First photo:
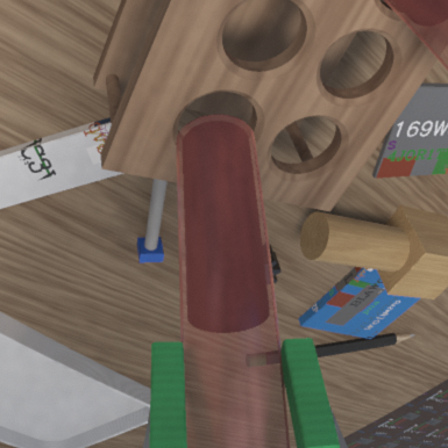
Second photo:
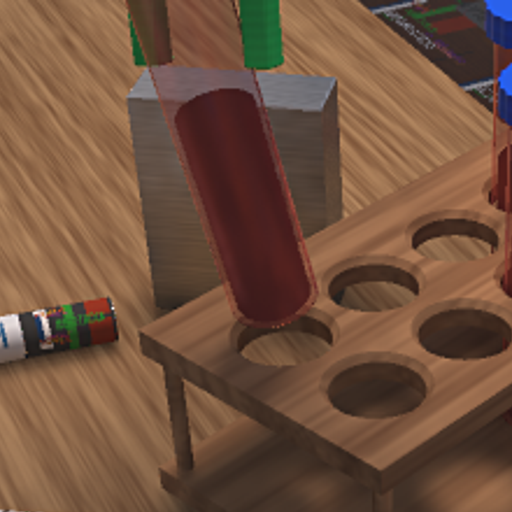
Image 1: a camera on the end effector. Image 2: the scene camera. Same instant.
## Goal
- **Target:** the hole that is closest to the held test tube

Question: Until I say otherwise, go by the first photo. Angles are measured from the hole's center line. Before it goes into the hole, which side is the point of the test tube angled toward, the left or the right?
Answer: It's angled toward the right.
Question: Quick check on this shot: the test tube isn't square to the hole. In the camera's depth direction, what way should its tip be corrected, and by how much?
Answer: Away from the camera, 5.3°
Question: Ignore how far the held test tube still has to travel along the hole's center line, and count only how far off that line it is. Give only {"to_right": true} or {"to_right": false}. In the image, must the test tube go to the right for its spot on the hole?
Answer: {"to_right": true}
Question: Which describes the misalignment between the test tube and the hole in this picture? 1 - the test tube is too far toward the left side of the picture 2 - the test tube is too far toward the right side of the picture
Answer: 1
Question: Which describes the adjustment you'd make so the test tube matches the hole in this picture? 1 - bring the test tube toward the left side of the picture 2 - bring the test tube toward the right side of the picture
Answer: 2
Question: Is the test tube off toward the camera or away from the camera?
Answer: toward the camera
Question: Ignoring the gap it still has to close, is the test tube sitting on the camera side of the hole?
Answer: Yes
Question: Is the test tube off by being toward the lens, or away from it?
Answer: Toward the lens, 3.0 mm.
